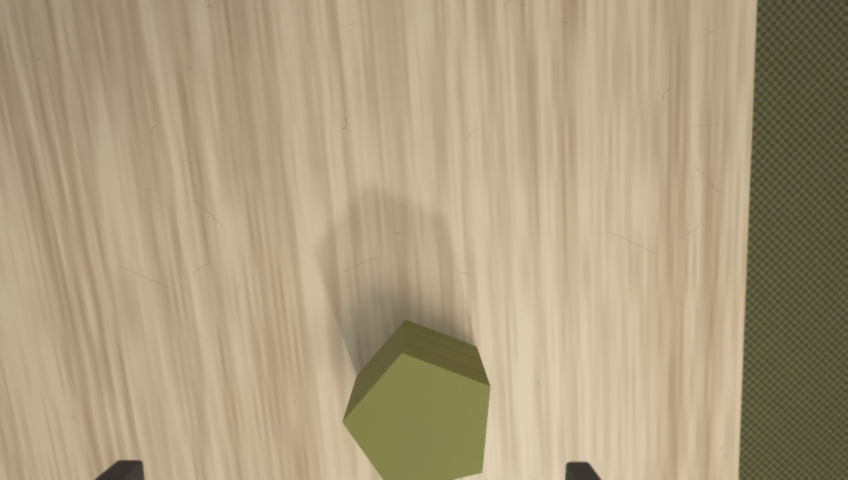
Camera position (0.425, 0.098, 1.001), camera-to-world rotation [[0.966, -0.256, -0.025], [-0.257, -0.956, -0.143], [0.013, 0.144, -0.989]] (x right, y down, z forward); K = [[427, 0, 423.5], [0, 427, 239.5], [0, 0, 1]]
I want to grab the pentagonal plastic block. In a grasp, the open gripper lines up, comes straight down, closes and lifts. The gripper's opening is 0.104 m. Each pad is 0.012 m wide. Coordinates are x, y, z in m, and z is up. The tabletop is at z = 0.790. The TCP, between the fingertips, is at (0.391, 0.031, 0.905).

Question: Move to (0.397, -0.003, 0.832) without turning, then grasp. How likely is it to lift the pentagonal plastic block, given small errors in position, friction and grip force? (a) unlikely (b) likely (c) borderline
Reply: c

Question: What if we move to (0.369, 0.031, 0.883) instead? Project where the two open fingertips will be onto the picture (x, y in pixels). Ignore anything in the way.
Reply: (121, 444) and (470, 446)

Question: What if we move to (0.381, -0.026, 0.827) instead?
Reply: (279, 473) and (512, 474)

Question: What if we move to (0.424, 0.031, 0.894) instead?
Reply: (287, 420) and (671, 422)
